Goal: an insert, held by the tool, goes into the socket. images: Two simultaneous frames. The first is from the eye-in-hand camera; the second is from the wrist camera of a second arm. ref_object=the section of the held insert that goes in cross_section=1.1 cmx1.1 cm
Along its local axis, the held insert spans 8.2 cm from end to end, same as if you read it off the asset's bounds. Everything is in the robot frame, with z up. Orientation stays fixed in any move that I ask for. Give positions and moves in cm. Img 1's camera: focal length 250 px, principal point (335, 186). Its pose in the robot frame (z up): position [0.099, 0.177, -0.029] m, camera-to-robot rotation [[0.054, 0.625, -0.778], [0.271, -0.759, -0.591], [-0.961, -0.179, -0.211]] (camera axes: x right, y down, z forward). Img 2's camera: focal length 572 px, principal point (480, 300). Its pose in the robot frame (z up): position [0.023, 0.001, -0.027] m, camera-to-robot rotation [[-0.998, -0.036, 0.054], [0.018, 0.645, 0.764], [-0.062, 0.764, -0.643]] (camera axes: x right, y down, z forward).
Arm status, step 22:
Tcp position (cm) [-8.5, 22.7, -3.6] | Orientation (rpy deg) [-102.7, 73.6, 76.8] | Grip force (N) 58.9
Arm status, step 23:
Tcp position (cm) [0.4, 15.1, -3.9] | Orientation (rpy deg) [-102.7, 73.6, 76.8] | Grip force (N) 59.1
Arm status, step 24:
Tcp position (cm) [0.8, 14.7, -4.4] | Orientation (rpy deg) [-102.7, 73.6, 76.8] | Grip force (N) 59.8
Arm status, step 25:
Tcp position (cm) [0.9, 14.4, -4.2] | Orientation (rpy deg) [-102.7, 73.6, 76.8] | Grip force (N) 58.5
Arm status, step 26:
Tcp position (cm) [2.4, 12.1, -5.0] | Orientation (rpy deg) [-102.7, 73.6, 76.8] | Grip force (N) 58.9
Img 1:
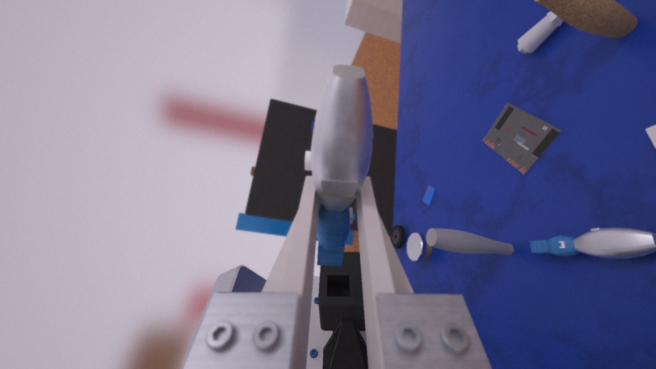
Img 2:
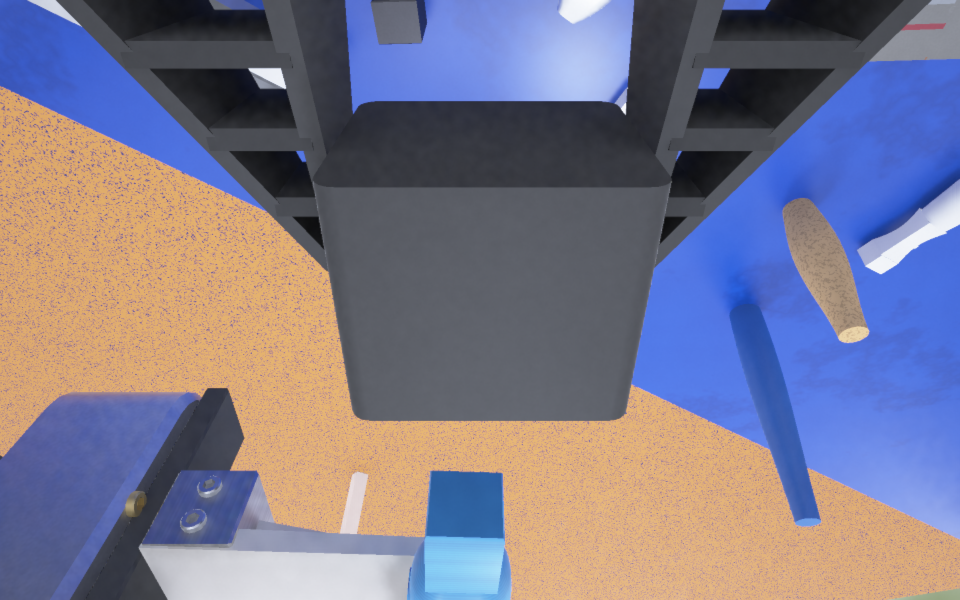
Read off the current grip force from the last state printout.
58.9 N
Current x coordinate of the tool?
2.4
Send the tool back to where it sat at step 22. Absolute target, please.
[-8.5, 22.7, -3.6]
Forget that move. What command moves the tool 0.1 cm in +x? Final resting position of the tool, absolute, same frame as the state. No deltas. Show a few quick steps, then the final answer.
Now at [2.4, 12.1, -5.0]
Move by [0.1, 0.0, 0.0]
x: 2.4 + 0.1 = 2.5
y: 12.1 + 0.0 = 12.1
z: -5.0 + 0.0 = -5.0
So: [2.5, 12.1, -5.0]
